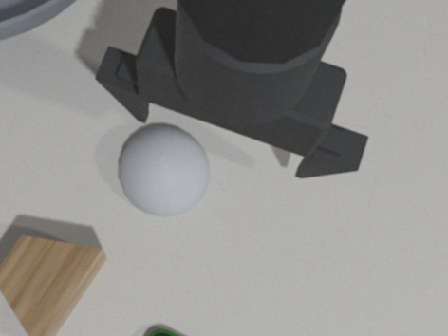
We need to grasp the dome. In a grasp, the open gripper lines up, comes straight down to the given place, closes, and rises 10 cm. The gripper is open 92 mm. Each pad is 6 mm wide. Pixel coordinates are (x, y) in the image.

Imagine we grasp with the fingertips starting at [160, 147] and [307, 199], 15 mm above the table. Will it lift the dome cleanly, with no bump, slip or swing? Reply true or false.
false
